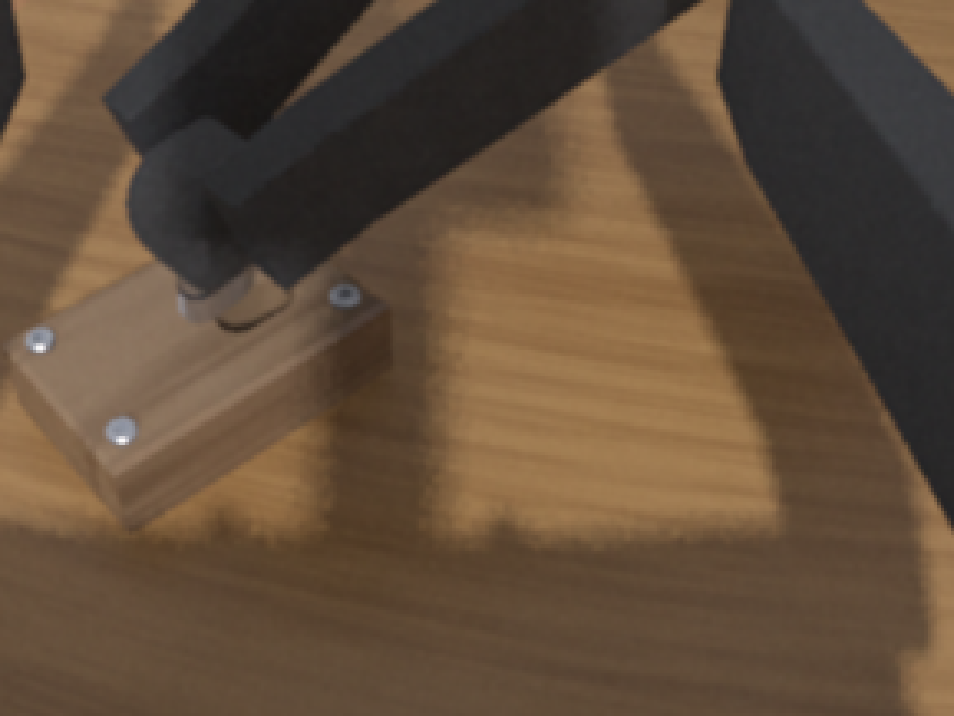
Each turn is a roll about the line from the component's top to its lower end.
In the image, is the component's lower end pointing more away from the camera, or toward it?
away
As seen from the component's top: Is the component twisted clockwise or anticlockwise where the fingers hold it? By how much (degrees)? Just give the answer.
anticlockwise, 6.6°
